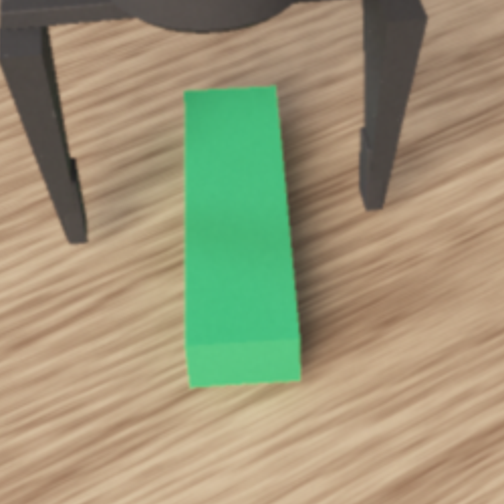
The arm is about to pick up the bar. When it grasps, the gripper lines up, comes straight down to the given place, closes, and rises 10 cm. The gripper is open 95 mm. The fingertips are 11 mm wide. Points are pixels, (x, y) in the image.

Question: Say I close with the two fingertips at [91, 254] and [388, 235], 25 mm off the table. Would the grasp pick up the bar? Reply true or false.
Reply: false
